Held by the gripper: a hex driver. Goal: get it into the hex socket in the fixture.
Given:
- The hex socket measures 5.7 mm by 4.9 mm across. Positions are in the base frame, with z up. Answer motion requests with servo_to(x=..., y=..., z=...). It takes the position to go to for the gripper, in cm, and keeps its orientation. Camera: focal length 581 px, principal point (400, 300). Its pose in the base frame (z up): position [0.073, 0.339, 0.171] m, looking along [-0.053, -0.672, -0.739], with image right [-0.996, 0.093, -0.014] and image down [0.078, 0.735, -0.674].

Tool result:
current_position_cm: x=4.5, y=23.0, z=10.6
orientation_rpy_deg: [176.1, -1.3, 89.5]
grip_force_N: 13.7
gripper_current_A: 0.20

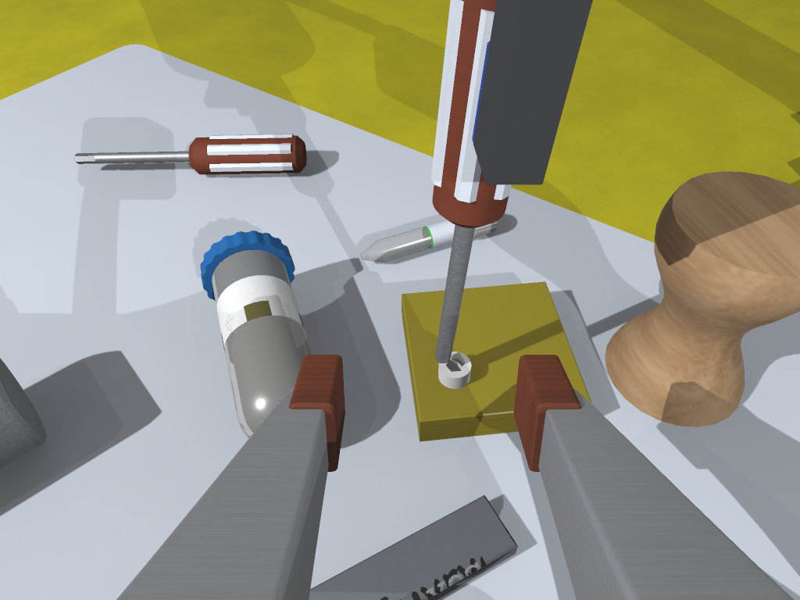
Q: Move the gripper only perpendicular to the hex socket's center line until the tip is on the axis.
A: servo_to(x=4.1, y=23.0, z=10.6)
